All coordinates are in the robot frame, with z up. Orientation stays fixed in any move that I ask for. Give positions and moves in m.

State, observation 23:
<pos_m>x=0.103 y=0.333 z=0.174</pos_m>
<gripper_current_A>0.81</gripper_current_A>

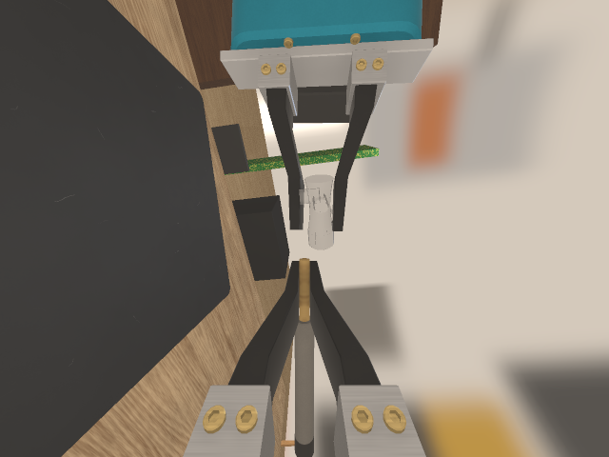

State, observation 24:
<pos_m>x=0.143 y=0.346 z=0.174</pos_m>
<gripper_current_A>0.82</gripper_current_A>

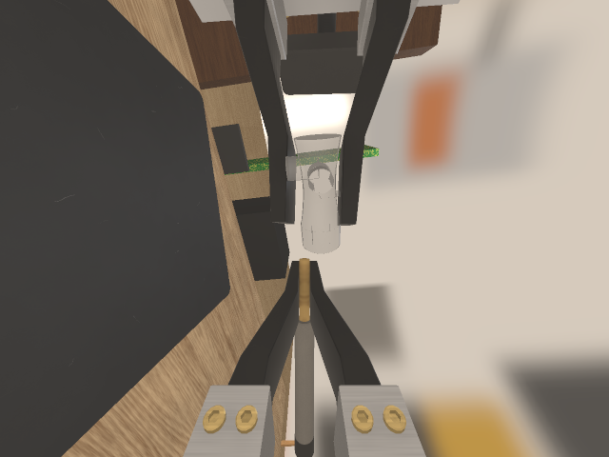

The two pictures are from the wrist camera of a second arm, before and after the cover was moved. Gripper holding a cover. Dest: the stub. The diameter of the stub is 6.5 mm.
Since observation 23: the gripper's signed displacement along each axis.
x=0.040 y=0.013 z=0.000
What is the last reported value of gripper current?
0.82 A
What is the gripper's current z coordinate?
0.174
